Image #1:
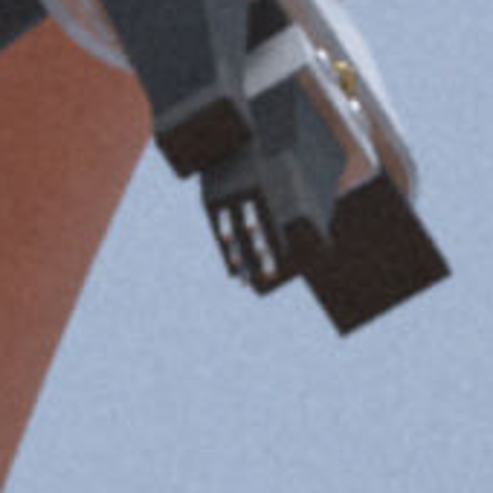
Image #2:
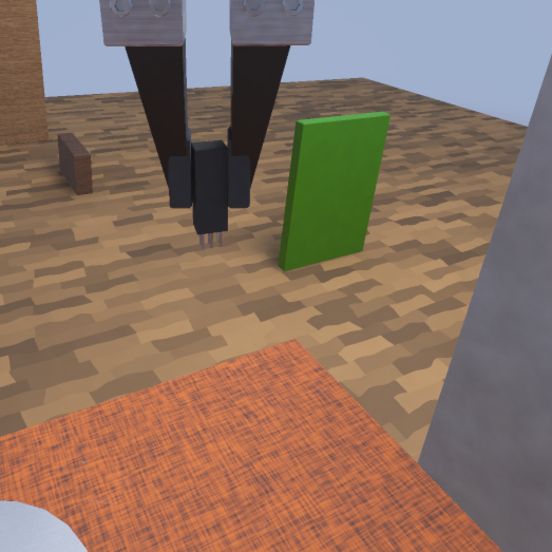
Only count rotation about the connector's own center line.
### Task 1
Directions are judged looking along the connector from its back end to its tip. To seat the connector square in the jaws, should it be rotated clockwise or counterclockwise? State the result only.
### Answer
clockwise
